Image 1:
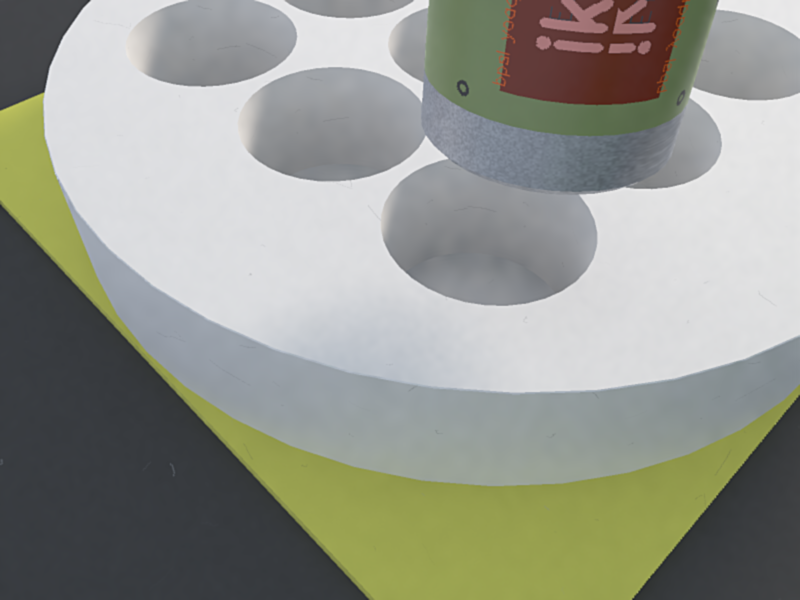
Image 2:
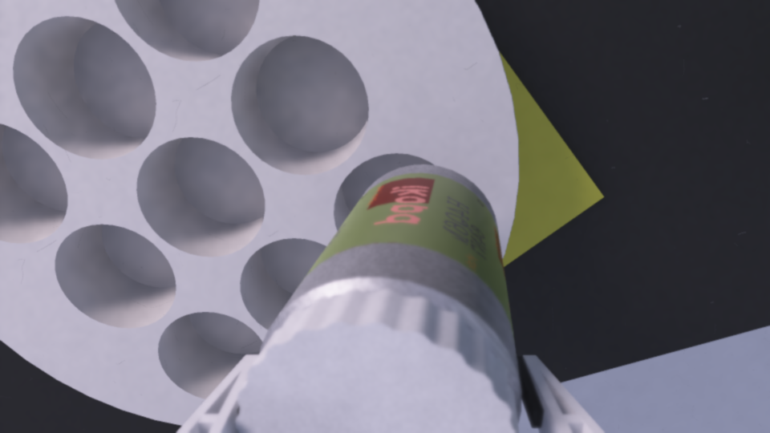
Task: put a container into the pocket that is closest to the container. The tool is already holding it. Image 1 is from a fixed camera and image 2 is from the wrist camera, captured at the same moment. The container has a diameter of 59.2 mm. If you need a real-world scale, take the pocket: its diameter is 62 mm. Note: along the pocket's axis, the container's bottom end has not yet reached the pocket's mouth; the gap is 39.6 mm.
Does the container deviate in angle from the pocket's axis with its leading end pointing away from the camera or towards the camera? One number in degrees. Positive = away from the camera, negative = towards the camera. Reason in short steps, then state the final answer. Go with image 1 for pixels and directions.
If it were straight, the container would be seen about 54° from end-on
It's seen about 63° from end-on
Its rear end leans 63 - 54 = 9° away from the camera, so its leading end points towards the camera
=> -9
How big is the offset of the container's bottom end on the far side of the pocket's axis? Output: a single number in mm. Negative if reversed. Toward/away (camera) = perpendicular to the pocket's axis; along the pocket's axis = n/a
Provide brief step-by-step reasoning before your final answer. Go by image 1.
Image 1: leading end at [543, 132], pocket at [488, 223]
Image 2: leading end at [424, 233], pocket at [396, 214]
Let g be the gap along the axis, d the offset away from image 1's camera, and s the offset to the right in image 1
s ≈ 10.1 mm
In image 1 it looks 23.2 mm out along the axis: 0.73 g + 0.68 d - 0.02 s = 23.2
In image 2 it looks 11.0 mm across the axis (right is positive): -0.95 d + 0.3 s = 11.0
Solving: g = 39.9 mm, d = -8.4 mm
=> -8.4
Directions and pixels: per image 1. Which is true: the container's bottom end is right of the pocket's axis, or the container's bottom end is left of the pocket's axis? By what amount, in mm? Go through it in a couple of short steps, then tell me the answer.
Leading end at [543, 132], pocket at [488, 223]
Gap along the axis ≈ 39.6 mm
Pushed straight in, it lands at [520, 249]
Its miss has a component of 36.2 px right
Scale that way ≈ 3.57 px/mm
Offset = 36.2 / 3.57 = 10.1 mm
=> right, 10.1 mm
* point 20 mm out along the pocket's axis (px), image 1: [496, 169]
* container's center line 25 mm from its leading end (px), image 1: [562, 28]
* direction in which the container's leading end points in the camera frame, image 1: [-0.04, 0.77, 0.64]
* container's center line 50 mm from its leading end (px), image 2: [409, 293]
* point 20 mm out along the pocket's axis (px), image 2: [397, 231]
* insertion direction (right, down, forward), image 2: [0.00, -0.39, 0.92]
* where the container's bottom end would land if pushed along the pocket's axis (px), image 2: [418, 200]
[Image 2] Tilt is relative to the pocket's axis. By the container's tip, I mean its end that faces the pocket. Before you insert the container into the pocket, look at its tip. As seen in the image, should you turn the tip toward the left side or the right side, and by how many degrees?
The left side, 9 degrees
